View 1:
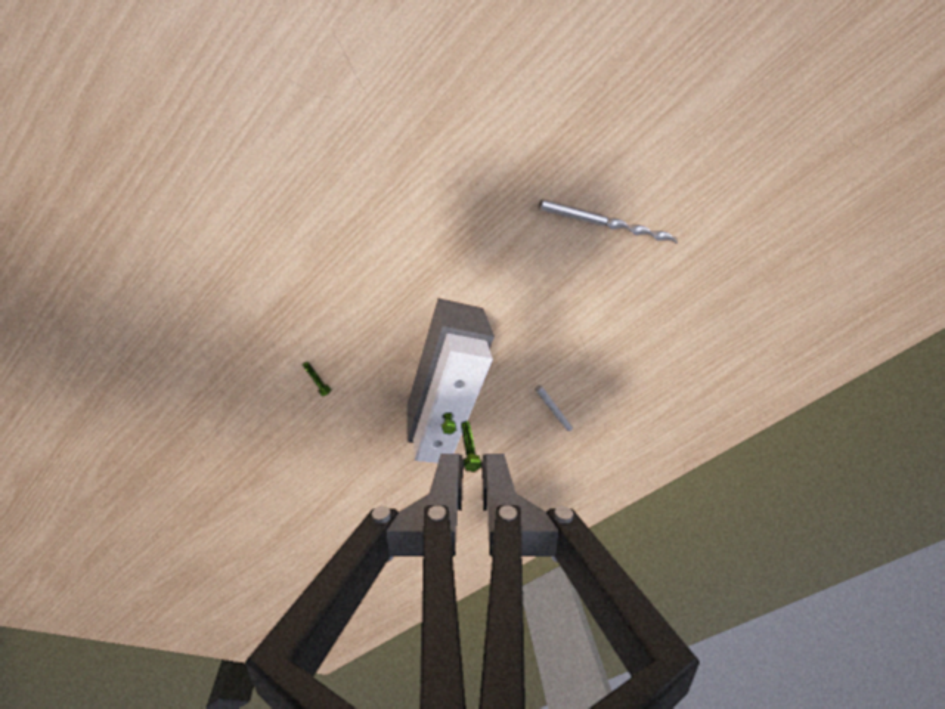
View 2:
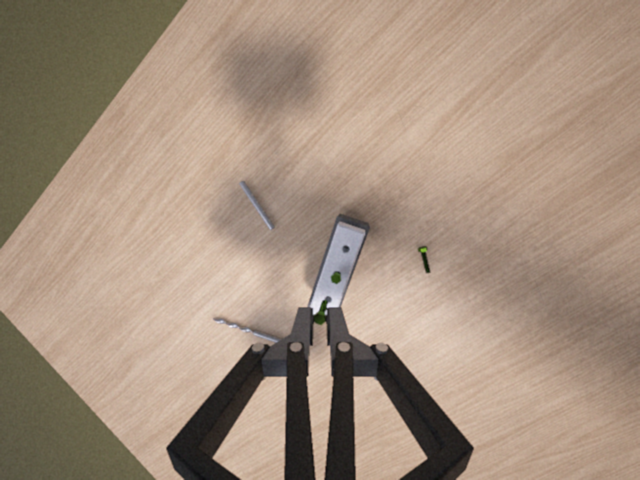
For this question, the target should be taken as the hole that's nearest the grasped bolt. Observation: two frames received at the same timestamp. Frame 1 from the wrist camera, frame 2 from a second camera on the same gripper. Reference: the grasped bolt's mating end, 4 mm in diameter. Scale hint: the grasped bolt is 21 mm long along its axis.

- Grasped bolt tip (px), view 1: [465, 423]
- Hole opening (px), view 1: [459, 385]
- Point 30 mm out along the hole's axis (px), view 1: [469, 438]
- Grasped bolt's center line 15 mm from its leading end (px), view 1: [470, 453]
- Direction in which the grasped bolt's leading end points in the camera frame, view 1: [-0.15, -0.56, 0.82]
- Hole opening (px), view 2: [328, 299]
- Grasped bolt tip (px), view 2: [324, 302]
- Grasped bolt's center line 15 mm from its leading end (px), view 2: [321, 314]
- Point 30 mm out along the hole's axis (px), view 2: [321, 322]
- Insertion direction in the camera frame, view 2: [0.15, -0.17, 0.97]
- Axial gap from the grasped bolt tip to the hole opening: 17.1 mm
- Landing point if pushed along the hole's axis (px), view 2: [328, 291]
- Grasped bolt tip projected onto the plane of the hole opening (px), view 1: [459, 395]

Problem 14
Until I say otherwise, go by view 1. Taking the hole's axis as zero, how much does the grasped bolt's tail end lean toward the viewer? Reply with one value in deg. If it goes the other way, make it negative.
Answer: 0

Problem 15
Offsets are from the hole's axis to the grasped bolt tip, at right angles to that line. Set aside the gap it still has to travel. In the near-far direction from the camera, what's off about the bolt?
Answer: It's too far from the camera.

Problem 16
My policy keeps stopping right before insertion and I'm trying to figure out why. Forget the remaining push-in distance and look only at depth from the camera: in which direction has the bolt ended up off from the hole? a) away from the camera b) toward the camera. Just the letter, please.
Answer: a

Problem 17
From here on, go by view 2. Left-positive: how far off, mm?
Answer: 1.6 mm
